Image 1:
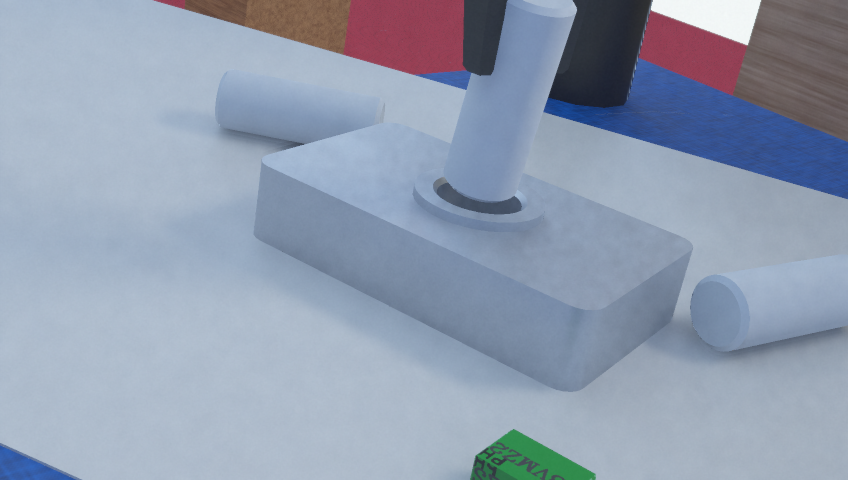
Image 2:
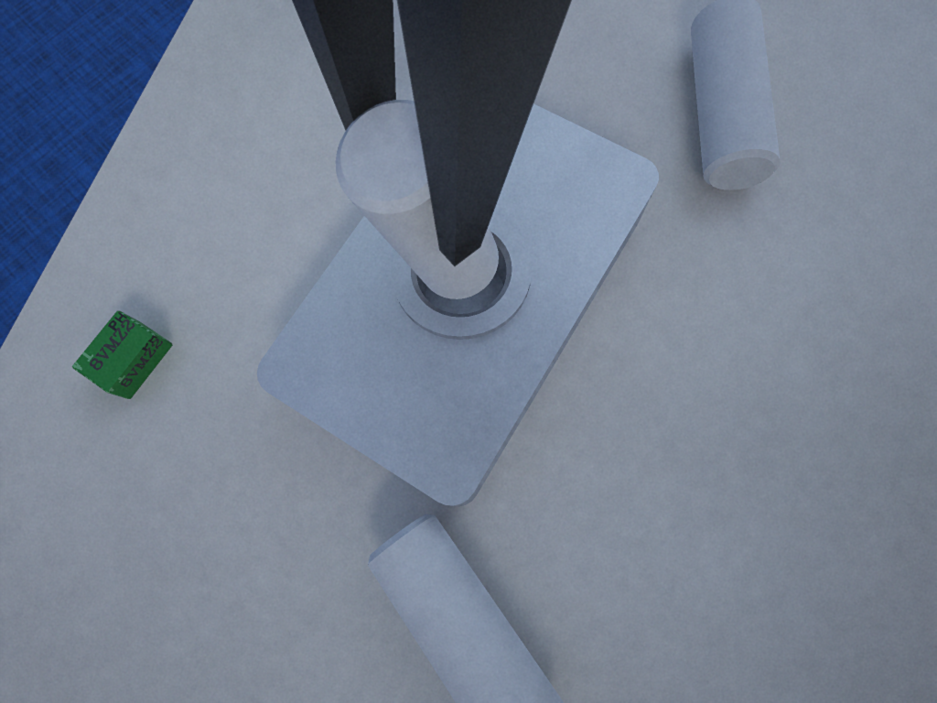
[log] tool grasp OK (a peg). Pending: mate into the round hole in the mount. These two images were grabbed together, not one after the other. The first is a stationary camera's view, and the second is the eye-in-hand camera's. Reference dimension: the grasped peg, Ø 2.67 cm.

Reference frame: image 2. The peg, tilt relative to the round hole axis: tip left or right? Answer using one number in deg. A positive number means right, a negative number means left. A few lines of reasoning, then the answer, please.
Tip at (459,261)
50 mm back along its center line: (418,196)
If it were straight, that would be at (447,179)
The difference has a component of 30.8 px left
At about 4.01 px/mm, that's 30.8 / 4.01 = 7.7 mm
Its upper end leans asin(7.7 / 50) = 9° that way, so its tip points right
Answer: 9
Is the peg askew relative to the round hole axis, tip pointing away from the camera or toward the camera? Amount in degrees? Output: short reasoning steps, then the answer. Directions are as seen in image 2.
Tip at (459,261)
50 mm back along its center line: (418,196)
If it were straight, that would be at (447,179)
The difference has a component of 10.9 px toward the camera
At about 3.56 px/mm, that's 10.9 / 3.56 = 3.1 mm
Its upper end leans asin(3.1 / 50) = 4° that way, so its tip points away from the camera
Answer: 4 degrees away
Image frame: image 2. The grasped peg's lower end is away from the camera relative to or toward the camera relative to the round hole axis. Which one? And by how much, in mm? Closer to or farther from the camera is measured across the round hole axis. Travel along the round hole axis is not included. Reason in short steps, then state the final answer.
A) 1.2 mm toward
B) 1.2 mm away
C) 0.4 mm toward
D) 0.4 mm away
Image 2: tip at (459,261), round hole at (461,269)
Image 1: tip at (478,184), round hole at (480,193)
Let g be the gap along the axis, d the offset away from image 2's camera, and s the offset to the right in image 2
s ≈ -0.2 mm
In image 2 it looks 2.5 mm out along the axis: 0.4 g + 0.92 d = 2.5
In image 1 it looks 3.0 mm out along the axis: 0.93 g - 0.07 d + 0.36 s = 3.0
Solving: g = 3.4 mm, d = 1.2 mm
Answer: B
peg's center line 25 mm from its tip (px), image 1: (497,122)
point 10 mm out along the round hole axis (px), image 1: (485,167)
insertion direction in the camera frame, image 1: [-0.17, 0.89, 0.41]
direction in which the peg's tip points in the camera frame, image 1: [-0.23, 0.81, 0.54]
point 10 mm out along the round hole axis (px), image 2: (459,256)
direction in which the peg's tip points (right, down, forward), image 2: [0.19, 0.18, 0.97]
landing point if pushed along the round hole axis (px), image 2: (460,265)
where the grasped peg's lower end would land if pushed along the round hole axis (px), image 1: (477,193)
